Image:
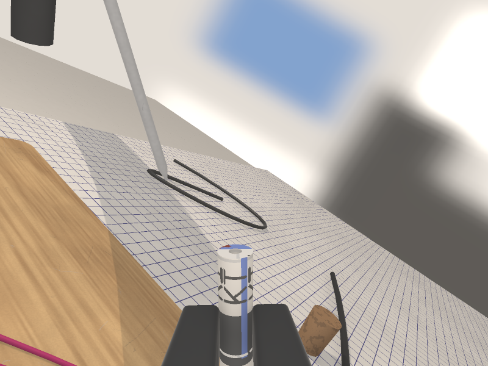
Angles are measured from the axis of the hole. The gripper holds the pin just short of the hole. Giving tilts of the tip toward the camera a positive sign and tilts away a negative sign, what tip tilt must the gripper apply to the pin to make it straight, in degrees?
+17°
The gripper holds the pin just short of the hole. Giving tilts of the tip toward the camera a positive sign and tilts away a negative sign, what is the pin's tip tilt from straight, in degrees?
-17°
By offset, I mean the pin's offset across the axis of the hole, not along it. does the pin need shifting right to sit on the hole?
yes
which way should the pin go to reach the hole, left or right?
right
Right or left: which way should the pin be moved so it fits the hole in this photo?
right
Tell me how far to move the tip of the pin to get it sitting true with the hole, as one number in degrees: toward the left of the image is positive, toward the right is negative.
11°
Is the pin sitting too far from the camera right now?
Yes
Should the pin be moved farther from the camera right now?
No
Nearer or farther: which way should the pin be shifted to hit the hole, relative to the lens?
Nearer
